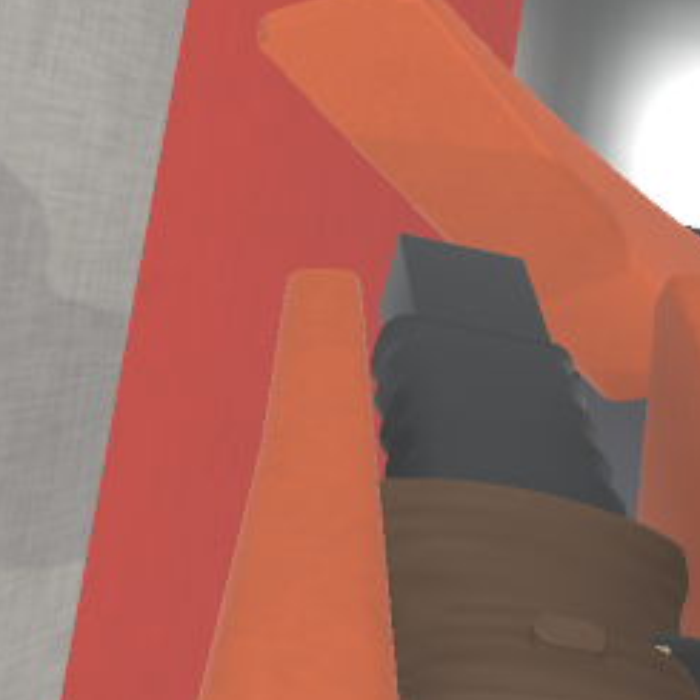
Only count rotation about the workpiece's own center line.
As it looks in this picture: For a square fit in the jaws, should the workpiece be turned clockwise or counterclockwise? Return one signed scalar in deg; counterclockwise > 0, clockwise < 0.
12.8
